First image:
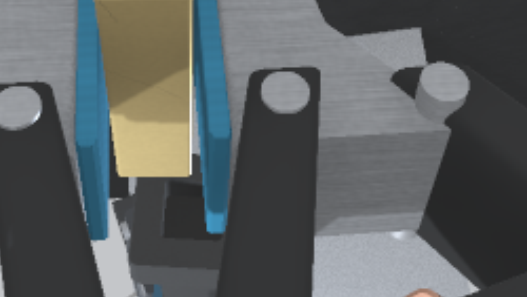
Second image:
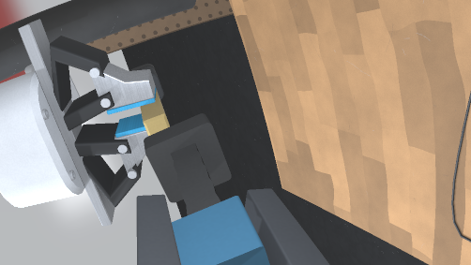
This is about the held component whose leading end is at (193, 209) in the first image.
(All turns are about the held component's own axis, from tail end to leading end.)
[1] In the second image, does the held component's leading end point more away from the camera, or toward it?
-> Away

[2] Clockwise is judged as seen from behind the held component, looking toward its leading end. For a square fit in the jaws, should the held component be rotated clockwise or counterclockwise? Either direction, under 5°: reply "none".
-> Clockwise
